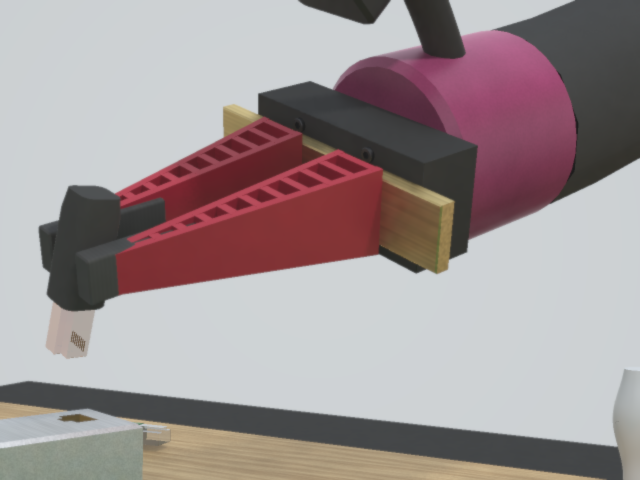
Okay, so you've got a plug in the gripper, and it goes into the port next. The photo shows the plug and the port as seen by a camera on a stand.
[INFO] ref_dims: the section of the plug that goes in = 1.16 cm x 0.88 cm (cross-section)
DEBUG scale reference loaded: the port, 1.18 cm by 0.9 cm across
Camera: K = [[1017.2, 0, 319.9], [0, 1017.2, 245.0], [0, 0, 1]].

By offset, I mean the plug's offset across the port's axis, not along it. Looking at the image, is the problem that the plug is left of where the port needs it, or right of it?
It's left of it.

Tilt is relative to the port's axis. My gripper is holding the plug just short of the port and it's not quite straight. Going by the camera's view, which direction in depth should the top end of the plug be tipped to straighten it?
Away from the camera

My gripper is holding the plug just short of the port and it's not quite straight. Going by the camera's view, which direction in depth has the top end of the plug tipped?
Toward the camera

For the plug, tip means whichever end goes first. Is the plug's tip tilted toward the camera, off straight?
No.

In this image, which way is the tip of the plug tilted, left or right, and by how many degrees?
Left, 8.9 degrees
